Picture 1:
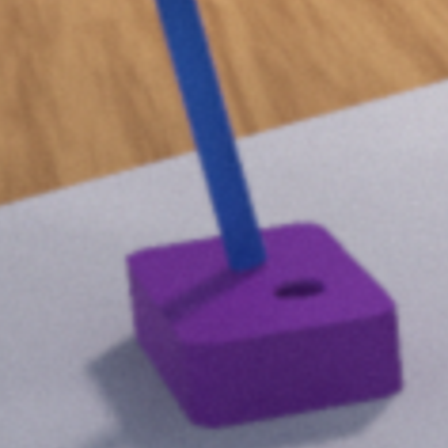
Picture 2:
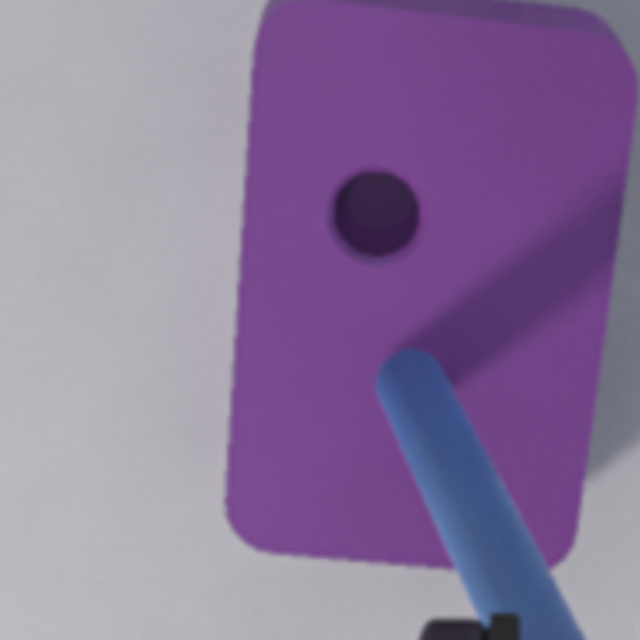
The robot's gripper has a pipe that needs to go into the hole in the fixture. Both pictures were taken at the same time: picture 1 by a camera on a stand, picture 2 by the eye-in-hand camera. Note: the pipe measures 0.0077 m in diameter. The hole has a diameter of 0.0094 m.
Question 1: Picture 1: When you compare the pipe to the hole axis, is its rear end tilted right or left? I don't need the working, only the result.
left
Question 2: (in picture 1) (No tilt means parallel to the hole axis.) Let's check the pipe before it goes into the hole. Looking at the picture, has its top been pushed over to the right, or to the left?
Left
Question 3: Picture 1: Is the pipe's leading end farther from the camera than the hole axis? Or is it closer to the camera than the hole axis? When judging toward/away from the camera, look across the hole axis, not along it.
farther
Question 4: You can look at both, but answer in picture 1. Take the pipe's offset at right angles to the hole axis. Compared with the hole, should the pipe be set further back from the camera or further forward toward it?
Further forward
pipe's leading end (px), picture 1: (248, 262)
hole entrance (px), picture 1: (298, 289)
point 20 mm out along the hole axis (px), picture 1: (288, 186)
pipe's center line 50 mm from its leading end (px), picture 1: (180, 17)
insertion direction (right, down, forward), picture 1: [0.11, 0.95, 0.31]
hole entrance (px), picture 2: (376, 215)
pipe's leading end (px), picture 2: (409, 382)
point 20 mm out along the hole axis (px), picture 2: (377, 265)
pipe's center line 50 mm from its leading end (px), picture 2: (503, 572)
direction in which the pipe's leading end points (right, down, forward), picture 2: [-0.24, -0.48, 0.85]
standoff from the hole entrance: 1 mm
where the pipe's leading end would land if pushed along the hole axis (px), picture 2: (409, 380)
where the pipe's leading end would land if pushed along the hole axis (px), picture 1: (248, 266)
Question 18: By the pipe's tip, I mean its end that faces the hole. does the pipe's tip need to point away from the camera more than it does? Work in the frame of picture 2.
yes
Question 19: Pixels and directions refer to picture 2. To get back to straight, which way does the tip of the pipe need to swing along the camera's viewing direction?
Away from the camera
